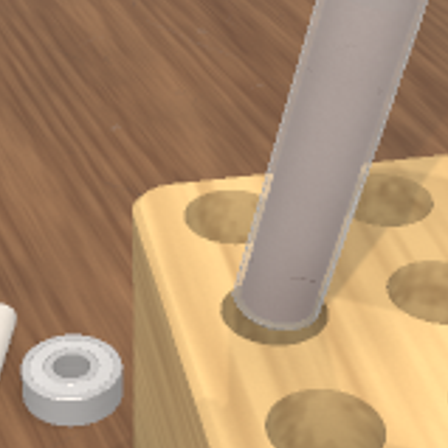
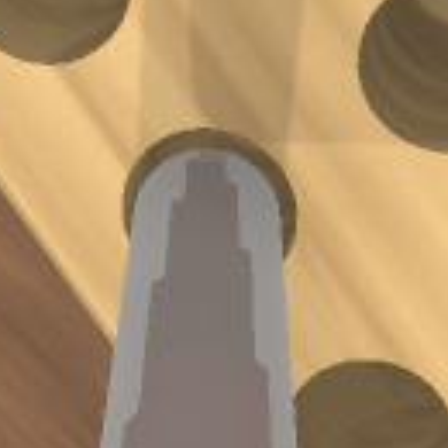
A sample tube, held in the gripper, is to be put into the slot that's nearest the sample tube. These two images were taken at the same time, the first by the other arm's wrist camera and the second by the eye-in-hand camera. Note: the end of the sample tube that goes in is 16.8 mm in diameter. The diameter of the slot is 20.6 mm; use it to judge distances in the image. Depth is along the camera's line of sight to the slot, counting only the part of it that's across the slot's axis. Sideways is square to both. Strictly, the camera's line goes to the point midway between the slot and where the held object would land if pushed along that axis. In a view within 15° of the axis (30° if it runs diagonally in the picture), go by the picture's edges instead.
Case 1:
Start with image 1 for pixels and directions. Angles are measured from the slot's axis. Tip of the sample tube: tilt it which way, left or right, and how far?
10° to the right
